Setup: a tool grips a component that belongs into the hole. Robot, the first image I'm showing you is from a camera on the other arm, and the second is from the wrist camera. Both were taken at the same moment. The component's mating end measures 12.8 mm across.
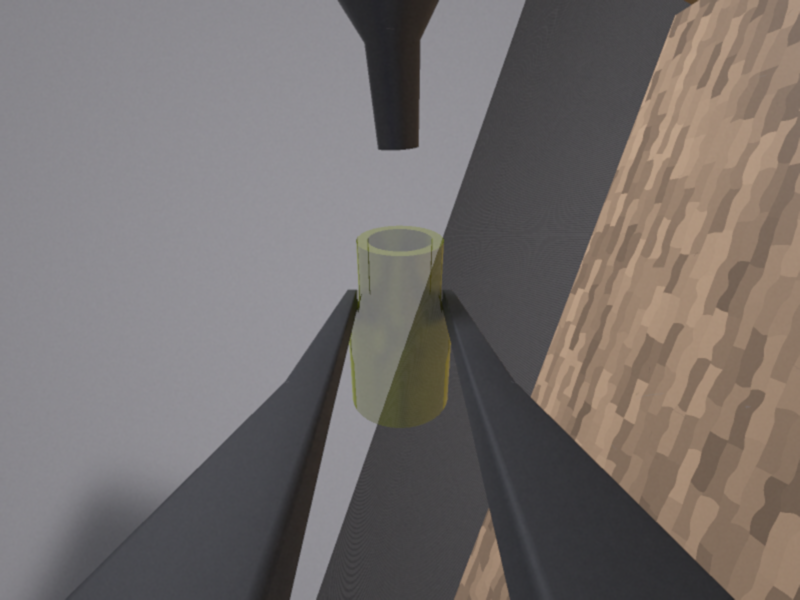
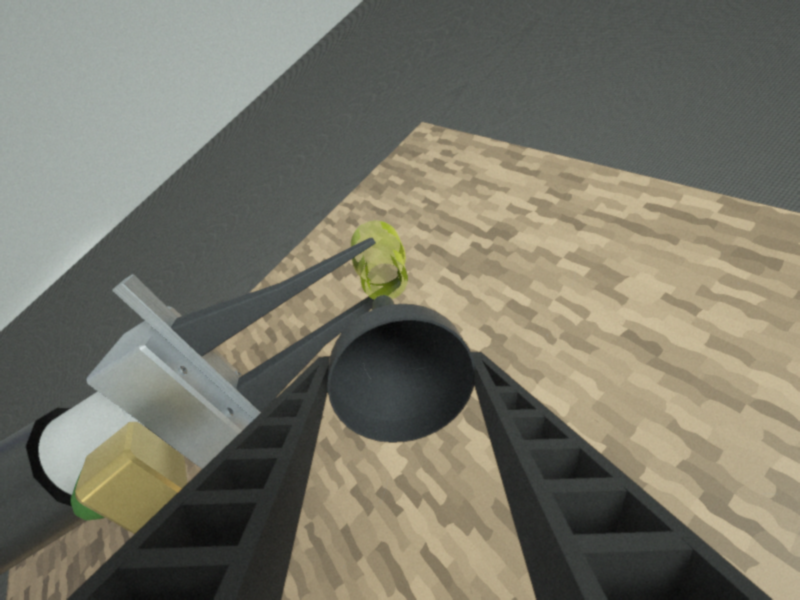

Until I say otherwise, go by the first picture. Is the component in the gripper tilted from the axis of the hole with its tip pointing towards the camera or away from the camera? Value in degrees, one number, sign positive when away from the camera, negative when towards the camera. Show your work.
Tip at (398, 147)
30 mm back along its center line: (390, 4)
If it were straight, that would be at (398, 3)
The difference has a component of 0.6 px away from the camera
At about 0.56 px/mm, that's 0.6 / 0.56 = 1.1 mm
Its rear end leans asin(1.1 / 30) = 2° that way, so its tip points towards the camera
Answer: -2

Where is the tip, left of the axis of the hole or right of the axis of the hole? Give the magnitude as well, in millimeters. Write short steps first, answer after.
Tip at (398, 147), hole at (399, 239)
Gap along the axis ≈ 25.3 mm
Pushed straight in, it lands at (398, 243)
Its miss has a component of 1.5 px left
Scale that way ≈ 3.59 px/mm
Offset = 1.5 / 3.59 = 0.4 mm
Answer: left, 0.4 mm

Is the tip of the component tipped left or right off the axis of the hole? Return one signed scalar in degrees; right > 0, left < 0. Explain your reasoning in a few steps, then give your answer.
Tip at (398, 147)
30 mm back along its center line: (390, 4)
If it were straight, that would be at (398, 3)
The difference has a component of 7.8 px left
At about 4.58 px/mm, that's 7.8 / 4.58 = 1.7 mm
Its rear end leans asin(1.7 / 30) = 3° that way, so its tip points right
Answer: 3

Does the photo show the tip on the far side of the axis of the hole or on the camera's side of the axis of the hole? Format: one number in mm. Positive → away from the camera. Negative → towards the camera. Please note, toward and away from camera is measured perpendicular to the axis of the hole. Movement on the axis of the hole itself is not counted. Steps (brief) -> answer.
The first picture: tip at (398, 147), hole at (399, 239)
The second picture: tip at (383, 305), hole at (384, 279)
Let g be the gap along the axis, d the offset away from the first picture's camera, and s the offset to the right in the first picture
s ≈ -0.4 mm
In the first picture it looks 22.6 mm out along the axis: 0.94 g + 0.34 d = 22.6
In the second picture it looks -3.5 mm across the axis (right is positive): 0.96 d + 0.29 s = -3.5
Solving: g = 25.3 mm, d = -3.5 mm
Answer: -3.5
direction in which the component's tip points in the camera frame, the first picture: [0.06, 0.90, 0.43]
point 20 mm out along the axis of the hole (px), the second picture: (388, 297)
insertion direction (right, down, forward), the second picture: [-0.14, -0.45, 0.88]
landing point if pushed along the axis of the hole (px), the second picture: (378, 282)
